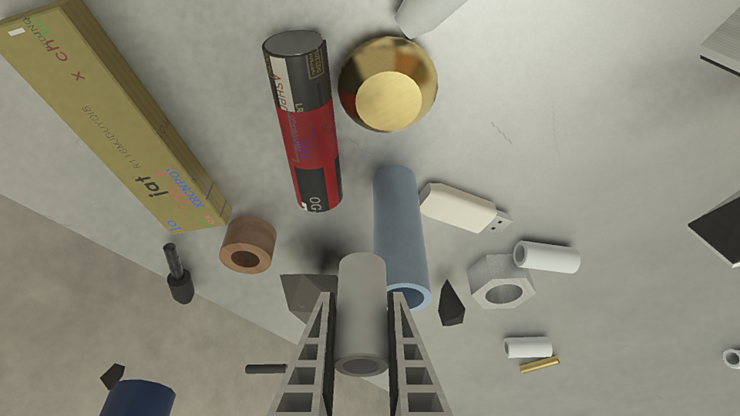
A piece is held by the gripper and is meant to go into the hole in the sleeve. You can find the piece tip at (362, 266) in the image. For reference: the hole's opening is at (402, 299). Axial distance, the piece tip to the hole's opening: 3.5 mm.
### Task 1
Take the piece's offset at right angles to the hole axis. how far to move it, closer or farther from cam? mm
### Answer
farther, 25.4 mm

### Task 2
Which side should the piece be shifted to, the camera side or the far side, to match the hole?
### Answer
The far side, 25.4 mm.

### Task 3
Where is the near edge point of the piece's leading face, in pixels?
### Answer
(361, 252)

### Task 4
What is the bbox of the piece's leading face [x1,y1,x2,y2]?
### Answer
[339, 252, 385, 279]

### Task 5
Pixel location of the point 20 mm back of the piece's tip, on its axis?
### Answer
(361, 326)

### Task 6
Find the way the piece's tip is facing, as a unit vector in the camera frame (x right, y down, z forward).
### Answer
[0.00, -0.72, 0.70]

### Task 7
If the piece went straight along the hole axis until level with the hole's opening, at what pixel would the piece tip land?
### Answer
(362, 257)

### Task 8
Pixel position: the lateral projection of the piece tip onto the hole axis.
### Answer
(403, 307)

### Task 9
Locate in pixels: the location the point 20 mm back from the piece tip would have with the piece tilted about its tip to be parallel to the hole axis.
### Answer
(361, 326)

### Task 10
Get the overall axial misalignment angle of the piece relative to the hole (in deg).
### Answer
0 deg
